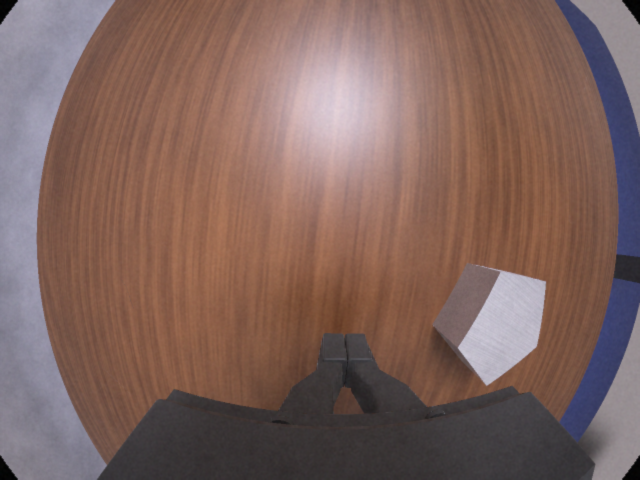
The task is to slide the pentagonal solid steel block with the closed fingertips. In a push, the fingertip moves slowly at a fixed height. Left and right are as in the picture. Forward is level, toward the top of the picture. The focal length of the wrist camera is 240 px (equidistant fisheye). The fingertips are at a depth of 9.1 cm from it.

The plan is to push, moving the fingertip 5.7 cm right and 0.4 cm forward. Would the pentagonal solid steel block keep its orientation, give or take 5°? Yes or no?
Yes

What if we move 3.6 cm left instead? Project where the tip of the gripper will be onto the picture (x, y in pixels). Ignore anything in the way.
(255, 344)
